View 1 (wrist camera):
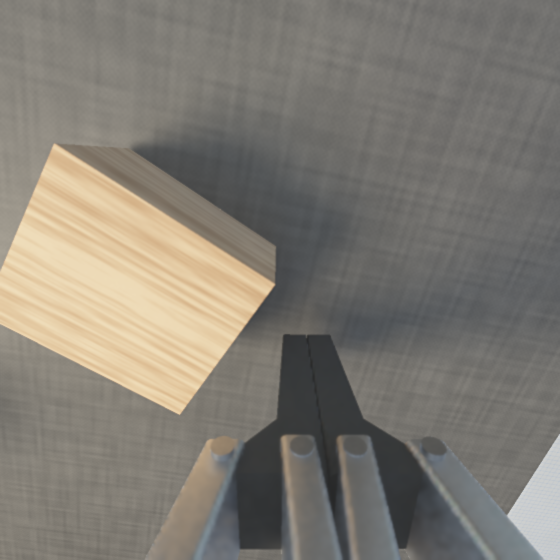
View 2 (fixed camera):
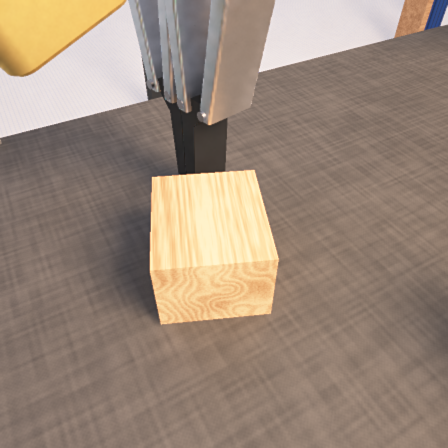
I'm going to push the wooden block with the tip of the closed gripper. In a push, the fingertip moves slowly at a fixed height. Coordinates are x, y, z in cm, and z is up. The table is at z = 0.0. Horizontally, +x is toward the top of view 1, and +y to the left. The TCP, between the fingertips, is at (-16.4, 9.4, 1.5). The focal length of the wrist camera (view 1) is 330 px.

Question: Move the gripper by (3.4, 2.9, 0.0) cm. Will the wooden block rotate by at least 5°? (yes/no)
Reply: yes
